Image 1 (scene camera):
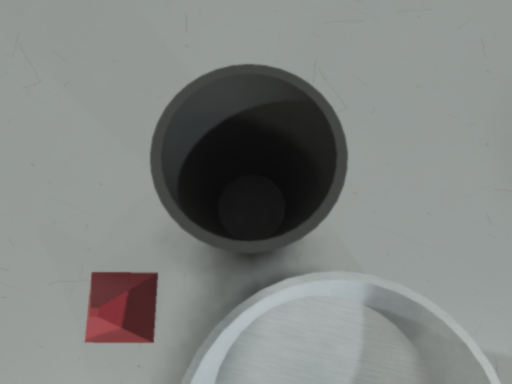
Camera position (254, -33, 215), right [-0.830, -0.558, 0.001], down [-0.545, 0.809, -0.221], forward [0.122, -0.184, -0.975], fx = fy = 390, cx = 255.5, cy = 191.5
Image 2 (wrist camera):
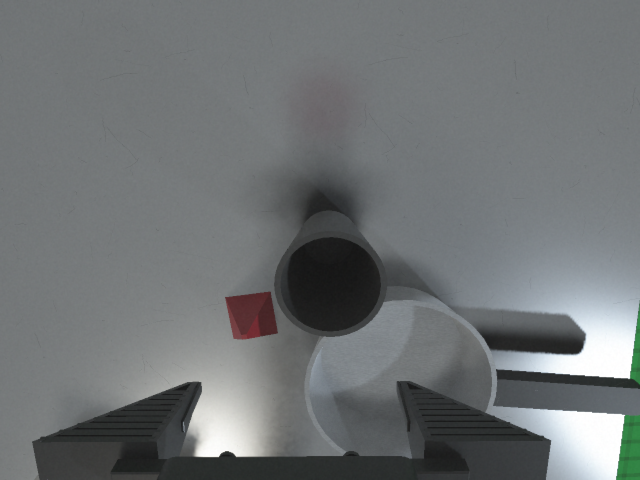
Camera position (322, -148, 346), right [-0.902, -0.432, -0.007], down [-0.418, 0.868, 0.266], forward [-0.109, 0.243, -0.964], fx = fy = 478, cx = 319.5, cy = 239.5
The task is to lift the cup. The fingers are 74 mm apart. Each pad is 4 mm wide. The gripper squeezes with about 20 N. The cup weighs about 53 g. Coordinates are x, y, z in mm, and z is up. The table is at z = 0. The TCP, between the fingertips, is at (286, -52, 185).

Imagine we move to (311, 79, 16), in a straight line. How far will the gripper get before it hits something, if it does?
All the way

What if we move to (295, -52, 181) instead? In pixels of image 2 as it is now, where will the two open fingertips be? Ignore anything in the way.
(184, 371) and (376, 370)

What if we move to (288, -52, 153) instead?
(215, 344) and (381, 343)

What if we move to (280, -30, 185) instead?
(195, 436) and (384, 436)

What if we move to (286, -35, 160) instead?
(201, 385) and (369, 384)

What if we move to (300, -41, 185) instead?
(158, 395) and (351, 394)

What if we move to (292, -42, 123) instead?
(213, 329) and (358, 329)

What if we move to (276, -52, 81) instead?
(261, 295) and (386, 294)
